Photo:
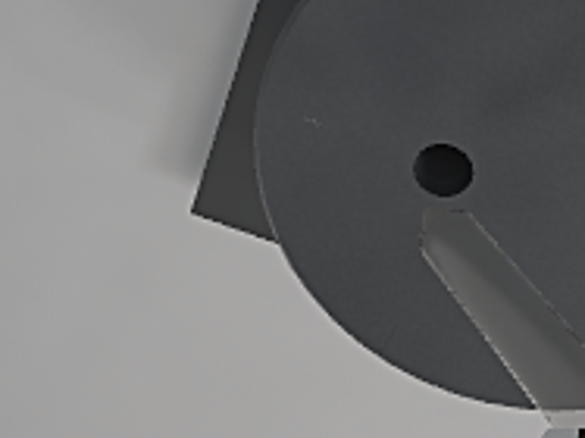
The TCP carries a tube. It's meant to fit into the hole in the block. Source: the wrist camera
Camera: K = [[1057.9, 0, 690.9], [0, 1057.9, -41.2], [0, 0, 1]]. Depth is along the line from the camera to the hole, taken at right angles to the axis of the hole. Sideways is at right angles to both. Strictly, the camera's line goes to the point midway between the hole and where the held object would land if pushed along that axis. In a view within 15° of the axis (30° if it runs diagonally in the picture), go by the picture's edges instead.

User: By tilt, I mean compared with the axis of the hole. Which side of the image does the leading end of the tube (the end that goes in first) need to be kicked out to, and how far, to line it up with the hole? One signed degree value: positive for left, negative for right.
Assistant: -31°

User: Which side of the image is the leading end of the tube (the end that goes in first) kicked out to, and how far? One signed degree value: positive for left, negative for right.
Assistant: 31°

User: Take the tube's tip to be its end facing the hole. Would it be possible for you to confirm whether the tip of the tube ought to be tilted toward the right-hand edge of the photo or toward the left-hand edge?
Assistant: It ought to be tilted toward the right-hand edge.

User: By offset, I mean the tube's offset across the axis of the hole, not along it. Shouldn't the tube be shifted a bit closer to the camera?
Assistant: No
